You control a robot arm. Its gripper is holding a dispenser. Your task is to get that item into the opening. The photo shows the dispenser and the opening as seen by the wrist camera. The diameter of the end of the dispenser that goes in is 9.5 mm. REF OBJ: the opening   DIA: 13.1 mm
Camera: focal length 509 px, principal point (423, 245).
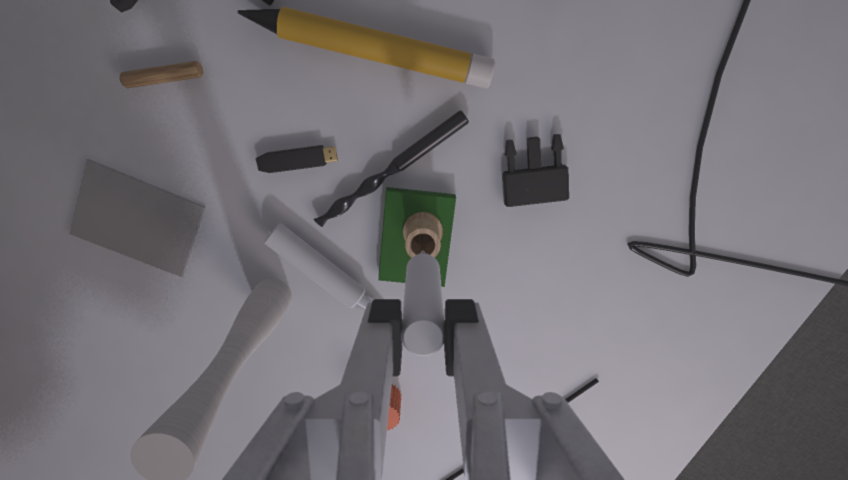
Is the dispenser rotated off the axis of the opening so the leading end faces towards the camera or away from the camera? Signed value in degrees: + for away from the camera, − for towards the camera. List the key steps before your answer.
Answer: If it were straight, the dispenser would be seen about 19° from end-on
It's seen about 19° from end-on
Its back end leans 19 - 19 = 0°
Answer: 0
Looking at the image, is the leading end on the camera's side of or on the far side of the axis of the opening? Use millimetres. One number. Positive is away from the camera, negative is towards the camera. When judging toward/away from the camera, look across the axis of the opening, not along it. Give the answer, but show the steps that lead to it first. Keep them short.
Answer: Leading end at (423, 252), opening at (422, 245)
Gap along the axis ≈ 15.4 mm
Pushed straight in, it lands at (423, 242)
Its miss has a component of 2.9 px towards the camera
Scale that way ≈ 1.82 px/mm
Offset = 2.9 / 1.82 = 1.6 mm
Answer: -1.6
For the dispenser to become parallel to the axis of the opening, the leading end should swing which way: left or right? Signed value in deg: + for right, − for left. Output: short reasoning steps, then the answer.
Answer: Leading end at (423, 252)
50 mm back along its center line: (423, 293)
If it were straight, that would be at (423, 293)
The difference has a component of 0.1 px right
At about 2.51 px/mm, that's 0.1 / 2.51 = 0.0 mm
Its back end leans asin(0.0 / 50) = 0° that way
Answer: 0
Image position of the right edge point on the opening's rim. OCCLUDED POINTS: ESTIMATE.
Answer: (435, 245)
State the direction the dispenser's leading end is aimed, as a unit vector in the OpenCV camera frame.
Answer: [0.00, -0.32, 0.95]
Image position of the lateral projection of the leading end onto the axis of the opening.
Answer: (422, 255)
